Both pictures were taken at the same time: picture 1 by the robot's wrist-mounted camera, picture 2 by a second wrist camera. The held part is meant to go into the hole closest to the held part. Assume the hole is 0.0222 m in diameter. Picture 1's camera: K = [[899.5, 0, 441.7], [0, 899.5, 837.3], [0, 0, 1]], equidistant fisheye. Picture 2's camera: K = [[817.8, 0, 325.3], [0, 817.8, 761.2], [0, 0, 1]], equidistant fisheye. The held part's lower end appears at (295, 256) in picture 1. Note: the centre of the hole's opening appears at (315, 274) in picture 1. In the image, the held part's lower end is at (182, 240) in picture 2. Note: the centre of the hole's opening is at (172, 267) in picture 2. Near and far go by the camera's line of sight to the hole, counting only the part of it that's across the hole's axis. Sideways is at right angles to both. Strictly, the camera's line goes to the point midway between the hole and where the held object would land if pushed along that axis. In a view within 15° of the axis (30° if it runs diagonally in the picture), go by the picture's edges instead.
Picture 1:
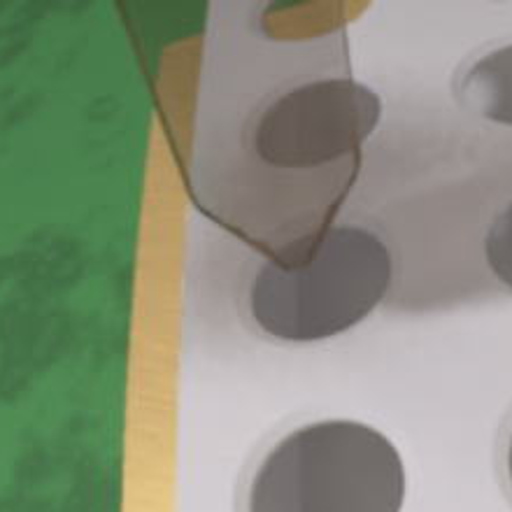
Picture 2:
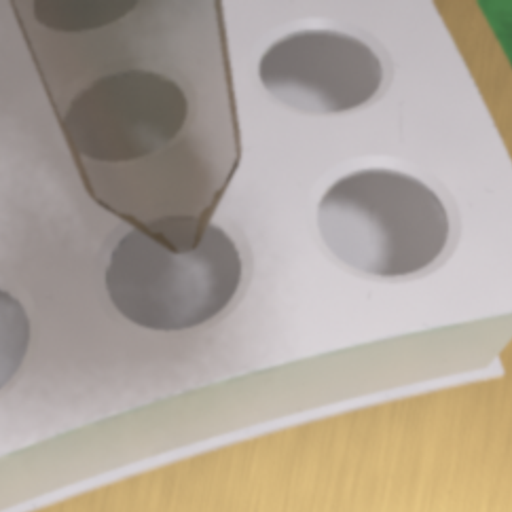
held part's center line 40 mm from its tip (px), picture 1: (242, 41)
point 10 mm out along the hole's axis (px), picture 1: (292, 237)
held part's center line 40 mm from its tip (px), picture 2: (130, 46)
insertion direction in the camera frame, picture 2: [-0.08, -0.14, 0.99]
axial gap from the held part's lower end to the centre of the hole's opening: 8.4 mm
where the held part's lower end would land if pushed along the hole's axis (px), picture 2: (187, 264)
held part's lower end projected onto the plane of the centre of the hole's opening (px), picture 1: (314, 287)
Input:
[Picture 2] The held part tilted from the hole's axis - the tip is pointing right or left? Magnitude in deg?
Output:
right, 2 deg
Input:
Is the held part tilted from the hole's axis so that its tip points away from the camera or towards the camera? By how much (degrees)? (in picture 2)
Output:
towards, 11 deg
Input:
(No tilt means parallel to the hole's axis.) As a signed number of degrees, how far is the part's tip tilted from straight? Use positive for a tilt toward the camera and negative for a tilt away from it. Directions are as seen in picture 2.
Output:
+11°
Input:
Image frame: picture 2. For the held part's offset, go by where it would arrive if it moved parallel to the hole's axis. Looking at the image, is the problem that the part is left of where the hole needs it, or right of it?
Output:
It's right of it.
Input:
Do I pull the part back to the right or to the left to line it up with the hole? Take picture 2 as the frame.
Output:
left
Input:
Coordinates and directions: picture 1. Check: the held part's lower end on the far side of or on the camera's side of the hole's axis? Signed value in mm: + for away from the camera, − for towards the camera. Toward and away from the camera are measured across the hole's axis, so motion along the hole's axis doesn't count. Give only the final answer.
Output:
-2.2
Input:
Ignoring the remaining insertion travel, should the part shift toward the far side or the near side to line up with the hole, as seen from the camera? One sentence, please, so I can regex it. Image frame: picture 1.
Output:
It should shift toward the far side.
